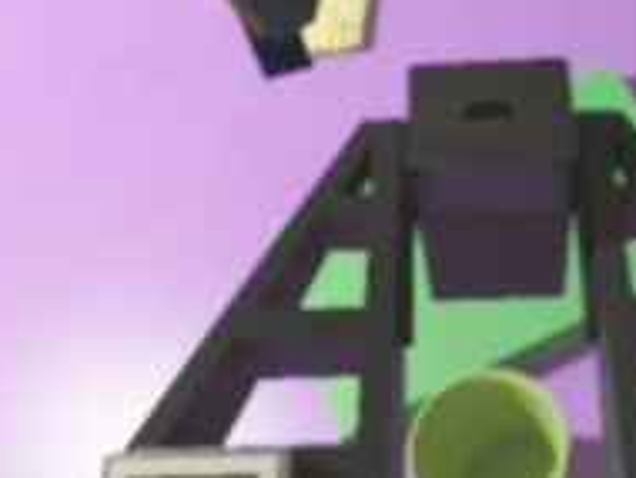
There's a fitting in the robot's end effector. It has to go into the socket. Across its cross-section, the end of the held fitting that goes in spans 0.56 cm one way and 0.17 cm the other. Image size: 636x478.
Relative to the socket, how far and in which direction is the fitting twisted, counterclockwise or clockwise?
It's twisted 14.1° counterclockwise.
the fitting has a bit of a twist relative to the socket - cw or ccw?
ccw
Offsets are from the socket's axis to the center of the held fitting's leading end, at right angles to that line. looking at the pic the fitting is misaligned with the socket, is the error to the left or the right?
to the left
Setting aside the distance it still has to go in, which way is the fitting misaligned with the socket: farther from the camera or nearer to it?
Farther
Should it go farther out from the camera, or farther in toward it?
Farther in toward the camera, 5.8 mm.
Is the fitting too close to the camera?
No.
